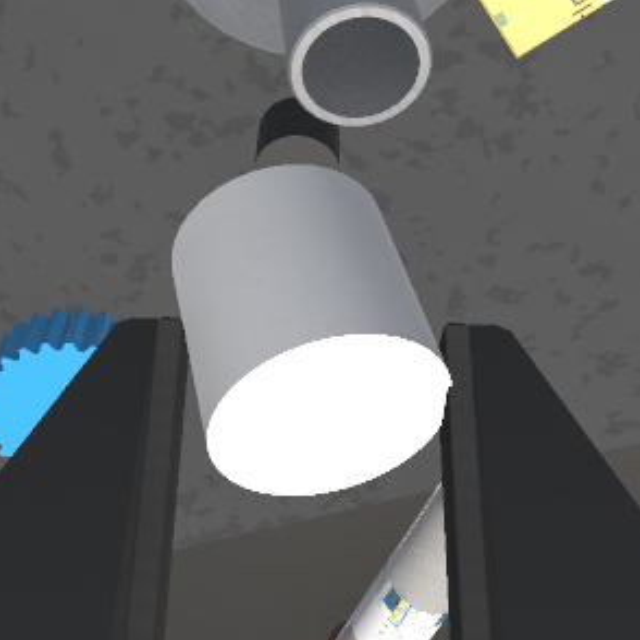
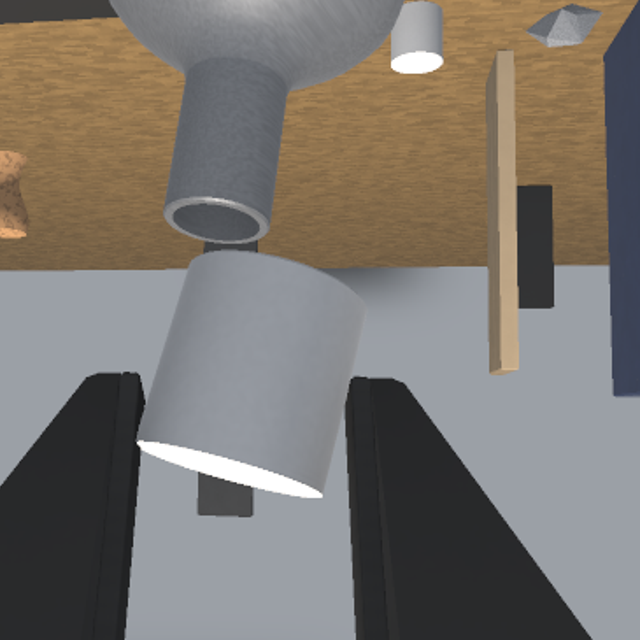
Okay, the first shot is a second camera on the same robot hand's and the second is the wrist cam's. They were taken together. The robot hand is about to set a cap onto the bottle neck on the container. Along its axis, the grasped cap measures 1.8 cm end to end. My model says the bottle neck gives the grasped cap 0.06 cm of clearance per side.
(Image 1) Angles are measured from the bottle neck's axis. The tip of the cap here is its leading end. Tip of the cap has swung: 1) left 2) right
1

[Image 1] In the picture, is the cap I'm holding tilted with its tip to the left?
Yes

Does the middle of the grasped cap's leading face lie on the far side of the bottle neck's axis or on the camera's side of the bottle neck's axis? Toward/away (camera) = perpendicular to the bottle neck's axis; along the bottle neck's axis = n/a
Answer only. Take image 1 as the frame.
Far side

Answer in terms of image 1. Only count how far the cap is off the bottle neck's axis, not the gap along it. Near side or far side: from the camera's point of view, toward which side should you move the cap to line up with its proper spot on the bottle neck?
Near side

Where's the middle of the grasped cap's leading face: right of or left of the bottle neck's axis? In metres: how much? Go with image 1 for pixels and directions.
0.0090 m left

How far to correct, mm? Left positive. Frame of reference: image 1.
-9.0 mm

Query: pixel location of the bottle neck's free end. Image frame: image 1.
(360, 69)

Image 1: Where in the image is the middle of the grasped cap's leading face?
(278, 247)

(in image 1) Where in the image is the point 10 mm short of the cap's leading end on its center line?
(305, 337)

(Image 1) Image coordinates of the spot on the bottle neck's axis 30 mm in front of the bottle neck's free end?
(422, 342)

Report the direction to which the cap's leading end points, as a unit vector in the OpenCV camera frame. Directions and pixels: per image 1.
[-0.23, -0.69, 0.69]

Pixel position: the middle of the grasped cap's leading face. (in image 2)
(277, 289)

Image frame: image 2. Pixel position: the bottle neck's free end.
(216, 223)

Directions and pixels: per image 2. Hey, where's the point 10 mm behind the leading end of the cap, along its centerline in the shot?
(250, 387)

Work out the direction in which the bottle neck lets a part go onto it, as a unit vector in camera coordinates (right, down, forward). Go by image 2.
[0.13, -0.95, 0.27]

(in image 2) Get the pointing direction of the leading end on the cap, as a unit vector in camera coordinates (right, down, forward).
[0.27, -0.93, 0.26]

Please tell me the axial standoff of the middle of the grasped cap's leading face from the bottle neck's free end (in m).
0.0103

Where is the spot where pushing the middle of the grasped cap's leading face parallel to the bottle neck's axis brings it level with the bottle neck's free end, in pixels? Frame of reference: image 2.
(289, 192)

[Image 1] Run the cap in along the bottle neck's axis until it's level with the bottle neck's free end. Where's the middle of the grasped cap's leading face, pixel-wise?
(269, 168)
